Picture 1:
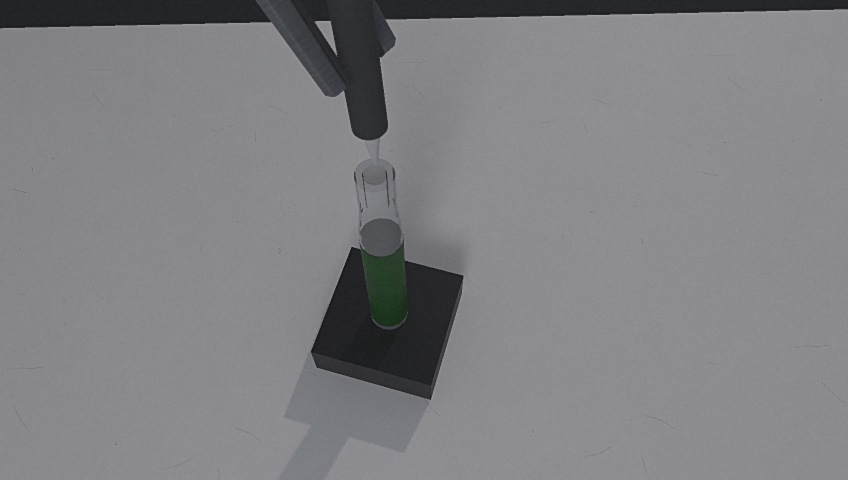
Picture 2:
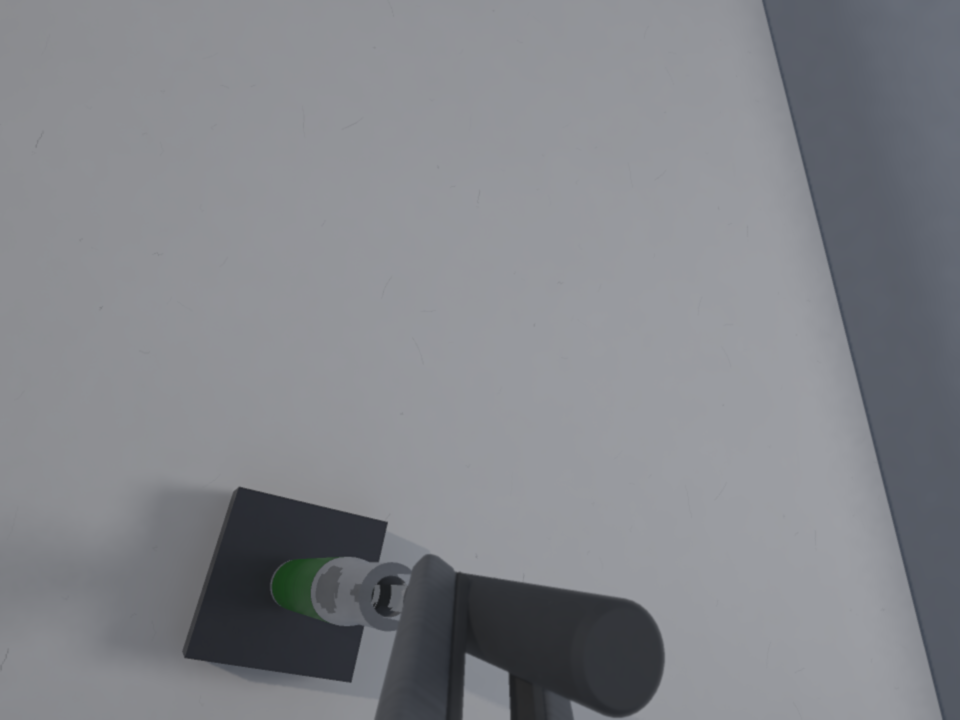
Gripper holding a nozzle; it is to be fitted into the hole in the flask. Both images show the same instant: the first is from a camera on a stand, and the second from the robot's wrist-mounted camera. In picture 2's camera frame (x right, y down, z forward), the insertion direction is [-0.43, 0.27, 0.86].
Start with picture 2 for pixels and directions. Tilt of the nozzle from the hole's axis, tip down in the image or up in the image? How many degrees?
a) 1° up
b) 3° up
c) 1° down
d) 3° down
b
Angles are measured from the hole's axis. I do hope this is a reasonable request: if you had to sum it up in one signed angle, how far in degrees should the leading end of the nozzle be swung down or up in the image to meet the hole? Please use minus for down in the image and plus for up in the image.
-3°
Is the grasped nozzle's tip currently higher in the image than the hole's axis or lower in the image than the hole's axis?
Higher
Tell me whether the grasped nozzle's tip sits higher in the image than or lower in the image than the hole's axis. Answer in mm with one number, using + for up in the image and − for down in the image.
1.1
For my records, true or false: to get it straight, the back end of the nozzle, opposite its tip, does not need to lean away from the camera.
False
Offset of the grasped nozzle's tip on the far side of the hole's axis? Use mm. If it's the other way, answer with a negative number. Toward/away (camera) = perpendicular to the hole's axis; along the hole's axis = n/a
0.6
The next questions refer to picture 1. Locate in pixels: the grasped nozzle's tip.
[375, 164]
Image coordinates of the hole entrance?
[374, 174]
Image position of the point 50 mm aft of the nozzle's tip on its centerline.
[359, 62]
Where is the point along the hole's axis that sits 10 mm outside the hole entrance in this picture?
[372, 159]
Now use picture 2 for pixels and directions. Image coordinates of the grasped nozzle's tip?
[404, 592]
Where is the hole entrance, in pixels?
[390, 596]
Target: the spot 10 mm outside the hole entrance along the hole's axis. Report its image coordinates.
[404, 598]
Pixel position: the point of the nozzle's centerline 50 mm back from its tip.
[490, 618]
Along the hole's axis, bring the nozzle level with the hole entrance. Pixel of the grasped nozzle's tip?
[393, 591]
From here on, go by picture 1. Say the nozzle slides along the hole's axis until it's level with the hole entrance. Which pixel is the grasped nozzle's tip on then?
[377, 176]
